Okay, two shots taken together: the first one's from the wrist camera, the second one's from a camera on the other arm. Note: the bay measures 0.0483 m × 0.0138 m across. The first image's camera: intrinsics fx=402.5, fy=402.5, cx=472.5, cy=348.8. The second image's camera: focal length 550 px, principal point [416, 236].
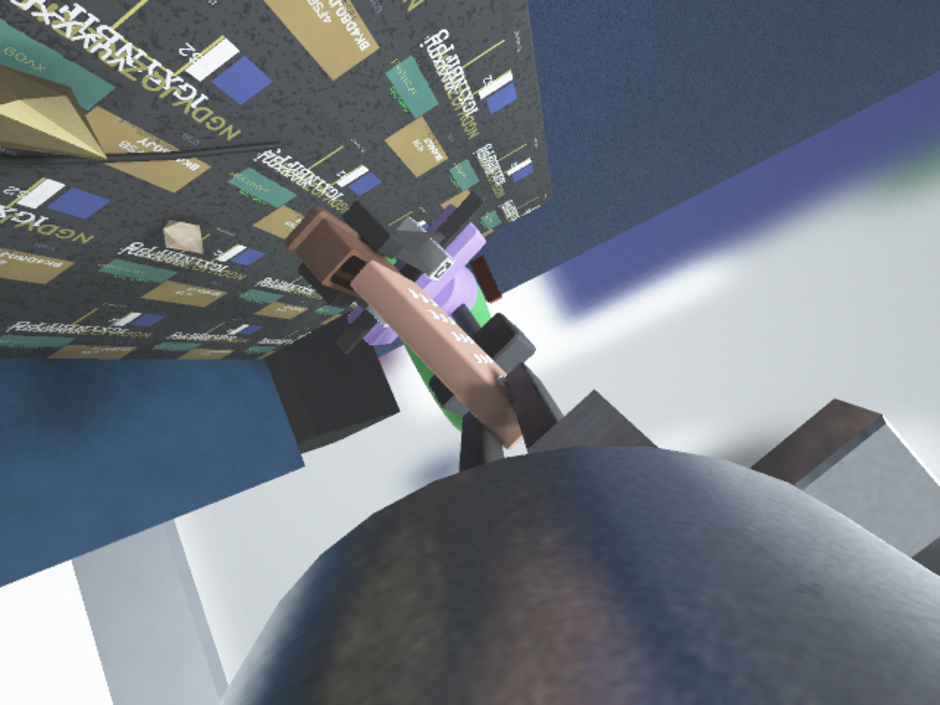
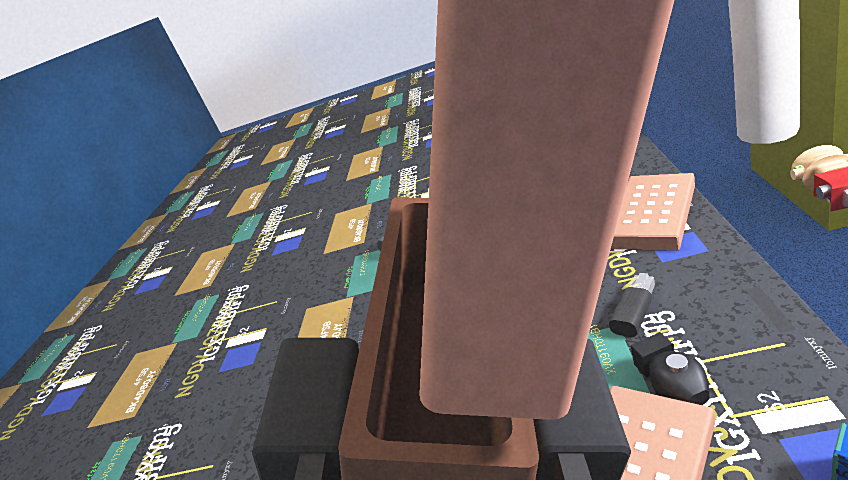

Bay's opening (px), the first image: [370, 282]
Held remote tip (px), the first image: [385, 282]
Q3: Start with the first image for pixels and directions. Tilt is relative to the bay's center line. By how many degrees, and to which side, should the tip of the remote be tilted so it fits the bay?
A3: 2° to the right
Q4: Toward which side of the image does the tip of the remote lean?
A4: Left
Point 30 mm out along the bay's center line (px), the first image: [415, 331]
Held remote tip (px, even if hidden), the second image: [479, 265]
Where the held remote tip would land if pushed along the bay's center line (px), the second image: [477, 296]
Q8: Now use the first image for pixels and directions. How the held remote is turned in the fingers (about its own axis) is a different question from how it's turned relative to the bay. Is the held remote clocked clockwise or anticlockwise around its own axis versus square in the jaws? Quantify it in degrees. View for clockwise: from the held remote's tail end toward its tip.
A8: 1 deg anticlockwise
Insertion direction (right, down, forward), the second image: [-0.01, 0.87, 0.50]
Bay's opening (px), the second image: [442, 288]
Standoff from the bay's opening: 5 mm
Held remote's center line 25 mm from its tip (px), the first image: [425, 323]
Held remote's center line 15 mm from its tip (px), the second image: [492, 149]
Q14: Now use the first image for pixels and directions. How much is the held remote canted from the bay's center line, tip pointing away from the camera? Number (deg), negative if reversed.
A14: -1
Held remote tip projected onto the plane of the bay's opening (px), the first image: [379, 275]
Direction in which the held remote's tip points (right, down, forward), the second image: [-0.03, 0.85, 0.53]
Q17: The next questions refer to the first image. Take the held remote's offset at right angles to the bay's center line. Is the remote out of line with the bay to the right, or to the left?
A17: right
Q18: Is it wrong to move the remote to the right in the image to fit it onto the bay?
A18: Yes
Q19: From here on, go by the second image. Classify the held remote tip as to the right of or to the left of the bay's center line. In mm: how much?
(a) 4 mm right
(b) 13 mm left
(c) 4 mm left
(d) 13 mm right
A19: a
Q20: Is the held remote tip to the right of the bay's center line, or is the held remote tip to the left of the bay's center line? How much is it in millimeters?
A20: 4 mm right
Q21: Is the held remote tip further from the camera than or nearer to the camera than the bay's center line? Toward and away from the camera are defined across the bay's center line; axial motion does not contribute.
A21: Nearer
